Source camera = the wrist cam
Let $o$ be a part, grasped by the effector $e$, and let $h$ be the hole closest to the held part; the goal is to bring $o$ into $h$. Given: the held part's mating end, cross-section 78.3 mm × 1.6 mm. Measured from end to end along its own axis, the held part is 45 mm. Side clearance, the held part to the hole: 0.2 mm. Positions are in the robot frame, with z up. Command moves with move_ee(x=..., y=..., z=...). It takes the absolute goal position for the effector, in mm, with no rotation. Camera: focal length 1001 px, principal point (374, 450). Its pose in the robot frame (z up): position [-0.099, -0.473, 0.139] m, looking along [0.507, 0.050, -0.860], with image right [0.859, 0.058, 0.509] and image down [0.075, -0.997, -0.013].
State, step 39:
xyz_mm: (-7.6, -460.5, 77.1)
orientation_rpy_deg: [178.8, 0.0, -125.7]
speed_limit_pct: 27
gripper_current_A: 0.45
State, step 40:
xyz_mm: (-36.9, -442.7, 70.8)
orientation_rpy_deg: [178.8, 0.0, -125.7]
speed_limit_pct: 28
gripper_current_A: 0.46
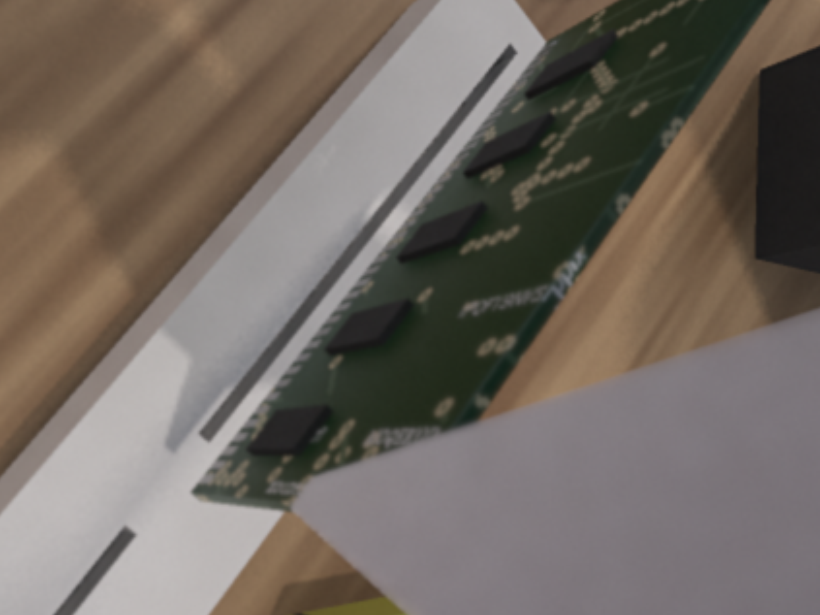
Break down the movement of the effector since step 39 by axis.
(-29.3, 17.8, -6.3)
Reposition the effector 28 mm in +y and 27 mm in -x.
move_ee(x=-63.9, y=-414.7, z=70.8)
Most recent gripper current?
0.46 A
